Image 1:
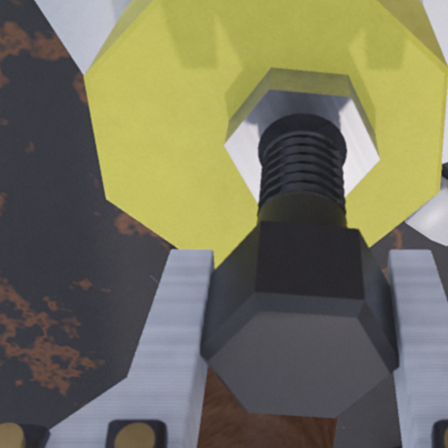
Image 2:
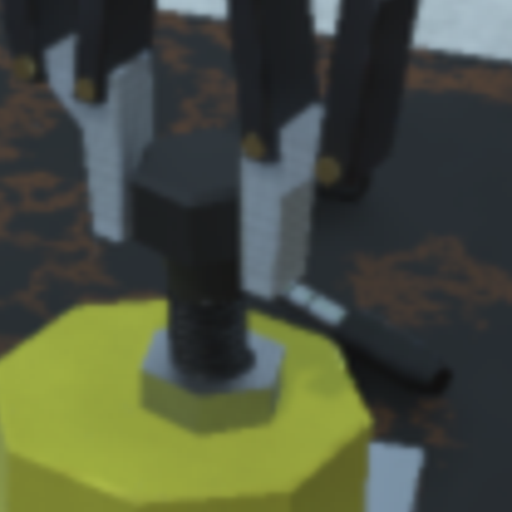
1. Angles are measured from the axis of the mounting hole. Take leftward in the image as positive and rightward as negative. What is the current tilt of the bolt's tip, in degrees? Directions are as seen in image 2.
-3°
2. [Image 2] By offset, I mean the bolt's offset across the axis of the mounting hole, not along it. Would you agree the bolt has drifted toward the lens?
Yes
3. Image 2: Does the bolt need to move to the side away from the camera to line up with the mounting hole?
Yes
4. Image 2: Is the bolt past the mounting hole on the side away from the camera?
No
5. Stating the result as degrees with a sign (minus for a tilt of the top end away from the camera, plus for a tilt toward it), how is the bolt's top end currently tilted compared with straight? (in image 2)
+3°
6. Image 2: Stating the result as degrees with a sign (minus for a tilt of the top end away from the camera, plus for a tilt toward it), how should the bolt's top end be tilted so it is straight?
-3°
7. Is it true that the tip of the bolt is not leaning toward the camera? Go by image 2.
Yes
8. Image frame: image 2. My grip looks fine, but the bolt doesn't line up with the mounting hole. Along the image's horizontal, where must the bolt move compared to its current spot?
To the right of it.
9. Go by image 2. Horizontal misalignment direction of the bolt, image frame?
left
